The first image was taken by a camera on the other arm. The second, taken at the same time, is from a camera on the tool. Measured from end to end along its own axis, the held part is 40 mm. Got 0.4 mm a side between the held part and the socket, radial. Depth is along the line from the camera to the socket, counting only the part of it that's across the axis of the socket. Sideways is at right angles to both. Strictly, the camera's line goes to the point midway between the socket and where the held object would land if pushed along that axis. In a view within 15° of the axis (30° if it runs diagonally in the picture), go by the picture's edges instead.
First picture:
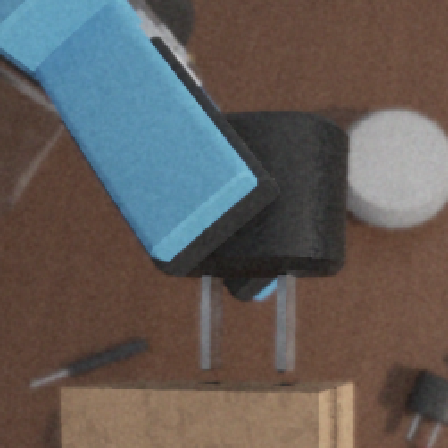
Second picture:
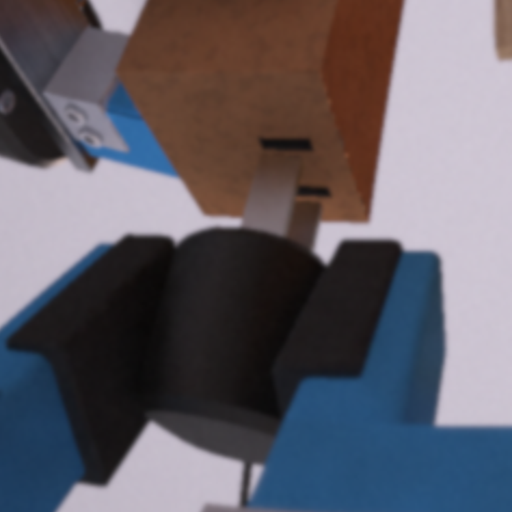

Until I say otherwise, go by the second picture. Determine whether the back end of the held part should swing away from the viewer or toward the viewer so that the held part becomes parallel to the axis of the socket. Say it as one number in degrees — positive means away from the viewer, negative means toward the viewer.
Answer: -1
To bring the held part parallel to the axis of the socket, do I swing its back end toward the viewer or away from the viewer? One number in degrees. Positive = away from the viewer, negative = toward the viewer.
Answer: -1
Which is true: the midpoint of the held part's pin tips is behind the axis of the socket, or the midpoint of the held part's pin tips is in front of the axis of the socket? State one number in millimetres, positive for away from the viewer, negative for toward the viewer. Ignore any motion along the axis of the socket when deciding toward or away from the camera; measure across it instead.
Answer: -0.1
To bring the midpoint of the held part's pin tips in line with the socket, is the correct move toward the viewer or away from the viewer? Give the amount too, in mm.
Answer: away, 0.1 mm
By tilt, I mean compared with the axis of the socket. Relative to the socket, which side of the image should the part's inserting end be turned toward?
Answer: Left
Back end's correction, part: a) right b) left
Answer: a
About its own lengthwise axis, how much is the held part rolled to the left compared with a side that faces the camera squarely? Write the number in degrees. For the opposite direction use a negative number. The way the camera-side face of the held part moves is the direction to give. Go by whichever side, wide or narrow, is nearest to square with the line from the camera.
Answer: +22
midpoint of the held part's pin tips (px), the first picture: (248,370)
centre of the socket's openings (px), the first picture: (248,383)
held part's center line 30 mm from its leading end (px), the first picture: (252,187)
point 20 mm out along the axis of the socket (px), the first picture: (250,260)
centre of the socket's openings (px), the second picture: (296,169)
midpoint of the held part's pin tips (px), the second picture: (293,180)
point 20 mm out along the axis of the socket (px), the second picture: (271,291)
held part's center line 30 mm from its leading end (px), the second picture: (248,373)
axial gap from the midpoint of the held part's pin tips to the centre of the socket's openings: 2.0 mm
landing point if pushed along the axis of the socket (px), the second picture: (296,168)
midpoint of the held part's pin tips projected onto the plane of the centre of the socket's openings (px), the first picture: (248,383)
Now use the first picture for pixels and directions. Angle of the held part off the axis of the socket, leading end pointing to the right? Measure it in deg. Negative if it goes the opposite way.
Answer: 0
